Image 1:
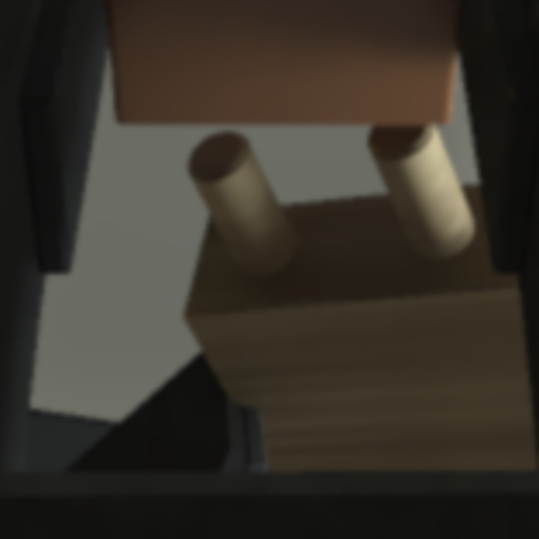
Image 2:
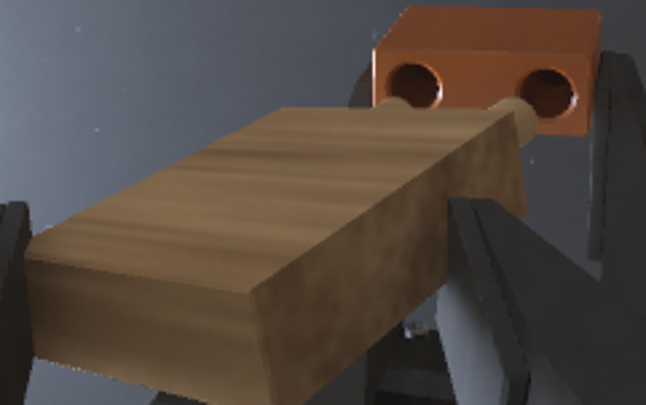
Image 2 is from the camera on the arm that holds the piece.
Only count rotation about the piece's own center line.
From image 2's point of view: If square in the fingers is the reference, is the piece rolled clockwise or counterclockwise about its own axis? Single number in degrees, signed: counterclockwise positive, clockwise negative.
14

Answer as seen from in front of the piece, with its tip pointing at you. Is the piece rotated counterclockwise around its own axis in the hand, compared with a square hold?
No

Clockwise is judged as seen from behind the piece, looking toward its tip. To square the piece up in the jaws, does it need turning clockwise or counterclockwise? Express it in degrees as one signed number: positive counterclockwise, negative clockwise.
-14
